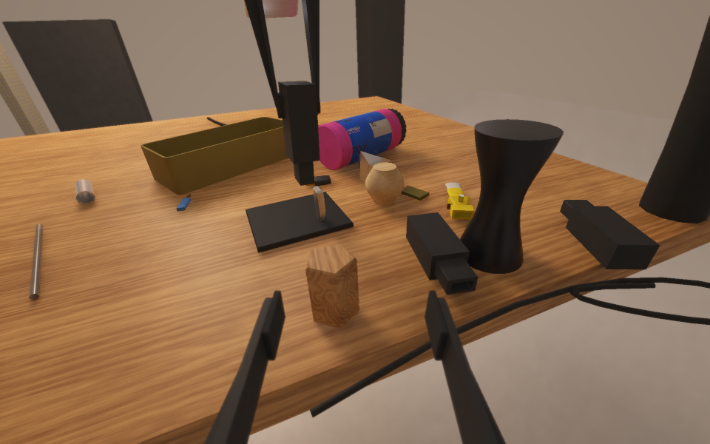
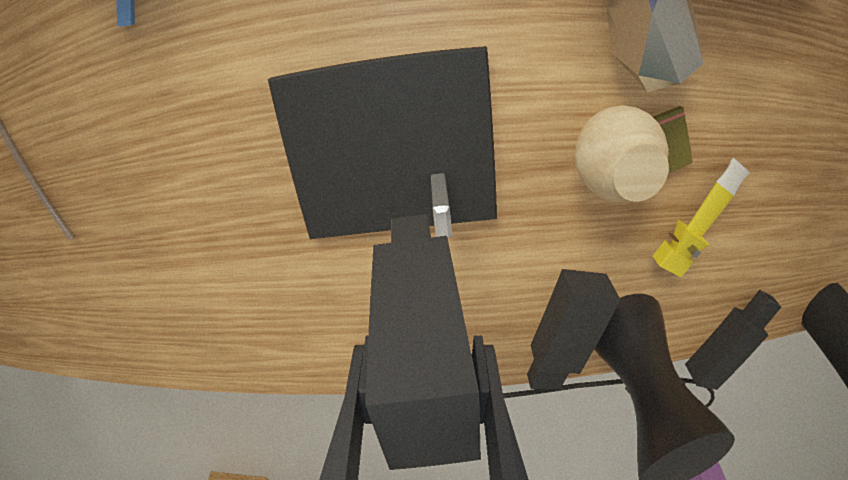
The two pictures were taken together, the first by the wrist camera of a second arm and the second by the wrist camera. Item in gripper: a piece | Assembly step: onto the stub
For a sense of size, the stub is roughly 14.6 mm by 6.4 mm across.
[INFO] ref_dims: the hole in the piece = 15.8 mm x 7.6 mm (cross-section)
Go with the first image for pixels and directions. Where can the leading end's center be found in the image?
(304, 180)
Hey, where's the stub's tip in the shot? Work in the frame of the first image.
(317, 188)
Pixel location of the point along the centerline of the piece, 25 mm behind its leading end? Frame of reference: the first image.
(302, 153)
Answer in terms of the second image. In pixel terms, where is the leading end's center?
(412, 241)
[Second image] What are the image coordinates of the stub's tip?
(442, 224)
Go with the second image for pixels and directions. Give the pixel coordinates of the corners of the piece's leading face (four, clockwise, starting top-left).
(390, 218), (427, 213), (433, 262), (399, 267)
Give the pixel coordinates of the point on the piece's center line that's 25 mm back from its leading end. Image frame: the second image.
(416, 283)
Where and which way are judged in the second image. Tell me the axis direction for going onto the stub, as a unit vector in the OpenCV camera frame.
[-0.01, -0.54, 0.84]
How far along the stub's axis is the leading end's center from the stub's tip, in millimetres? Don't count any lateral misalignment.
10.4 mm
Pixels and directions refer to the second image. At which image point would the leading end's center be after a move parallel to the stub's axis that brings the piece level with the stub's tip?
(413, 226)
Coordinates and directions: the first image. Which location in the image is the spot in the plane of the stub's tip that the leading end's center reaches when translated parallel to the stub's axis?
(305, 190)
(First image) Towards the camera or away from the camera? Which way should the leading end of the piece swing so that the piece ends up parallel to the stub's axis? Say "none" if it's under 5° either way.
none
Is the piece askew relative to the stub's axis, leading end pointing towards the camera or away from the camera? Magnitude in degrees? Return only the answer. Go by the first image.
1° towards
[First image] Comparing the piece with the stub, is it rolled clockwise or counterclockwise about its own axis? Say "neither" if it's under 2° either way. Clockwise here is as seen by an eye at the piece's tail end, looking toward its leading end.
neither
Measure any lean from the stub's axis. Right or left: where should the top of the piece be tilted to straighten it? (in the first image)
left
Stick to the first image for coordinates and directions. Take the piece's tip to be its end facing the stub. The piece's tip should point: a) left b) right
b
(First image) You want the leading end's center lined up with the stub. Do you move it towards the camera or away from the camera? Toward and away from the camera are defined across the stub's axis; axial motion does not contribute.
away
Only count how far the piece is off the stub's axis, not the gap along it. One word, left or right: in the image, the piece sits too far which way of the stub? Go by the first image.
left
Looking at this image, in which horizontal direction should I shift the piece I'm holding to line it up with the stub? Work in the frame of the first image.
To the right.
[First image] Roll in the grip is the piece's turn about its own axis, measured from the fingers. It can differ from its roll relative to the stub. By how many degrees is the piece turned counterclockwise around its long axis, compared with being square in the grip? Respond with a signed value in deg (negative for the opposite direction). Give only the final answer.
6
